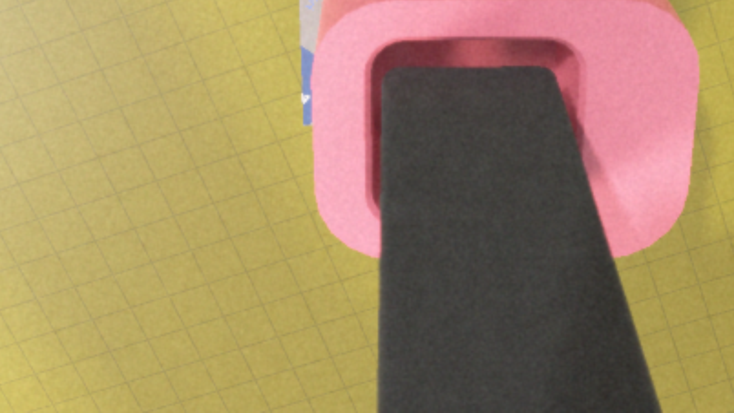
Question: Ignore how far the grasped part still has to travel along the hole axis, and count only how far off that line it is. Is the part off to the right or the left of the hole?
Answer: It's off to the left.

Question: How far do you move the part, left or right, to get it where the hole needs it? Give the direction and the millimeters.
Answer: 1.0 mm right

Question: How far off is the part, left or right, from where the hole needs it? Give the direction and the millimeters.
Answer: 1.0 mm left
